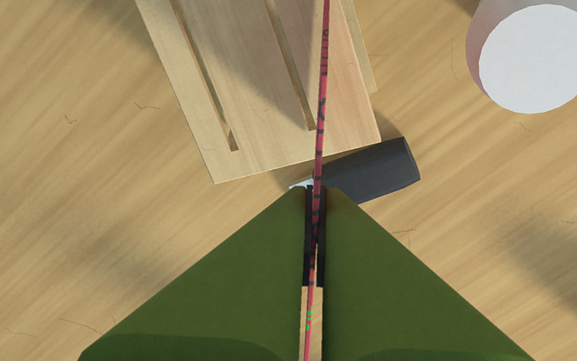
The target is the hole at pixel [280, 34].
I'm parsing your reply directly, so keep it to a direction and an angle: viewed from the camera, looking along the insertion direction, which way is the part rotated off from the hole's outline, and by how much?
clockwise 20°
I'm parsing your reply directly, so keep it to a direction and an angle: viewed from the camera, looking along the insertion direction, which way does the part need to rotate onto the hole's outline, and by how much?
counterclockwise 20°
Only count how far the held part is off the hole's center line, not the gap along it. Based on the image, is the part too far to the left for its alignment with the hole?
No
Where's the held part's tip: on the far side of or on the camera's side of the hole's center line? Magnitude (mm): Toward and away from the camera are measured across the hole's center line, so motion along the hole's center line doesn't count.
Far side, 1.0 mm
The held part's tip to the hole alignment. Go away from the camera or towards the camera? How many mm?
Towards, 1.0 mm
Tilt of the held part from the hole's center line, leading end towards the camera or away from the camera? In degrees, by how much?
Away, 1 deg
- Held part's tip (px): (322, 48)
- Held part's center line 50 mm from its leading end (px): (318, 137)
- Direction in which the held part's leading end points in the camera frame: [0.06, -0.52, 0.85]
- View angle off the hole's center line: 20 deg
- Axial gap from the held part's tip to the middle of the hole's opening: 2.1 mm
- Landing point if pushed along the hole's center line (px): (323, 45)
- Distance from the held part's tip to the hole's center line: 11.1 mm
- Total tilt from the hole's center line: 1 deg
